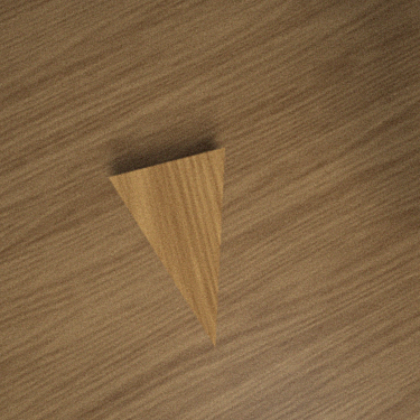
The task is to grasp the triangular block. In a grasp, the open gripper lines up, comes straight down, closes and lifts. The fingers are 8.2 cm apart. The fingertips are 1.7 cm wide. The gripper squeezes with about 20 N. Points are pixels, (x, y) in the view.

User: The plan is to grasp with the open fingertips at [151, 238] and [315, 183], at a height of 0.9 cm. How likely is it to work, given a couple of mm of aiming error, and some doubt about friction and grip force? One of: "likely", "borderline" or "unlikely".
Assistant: unlikely
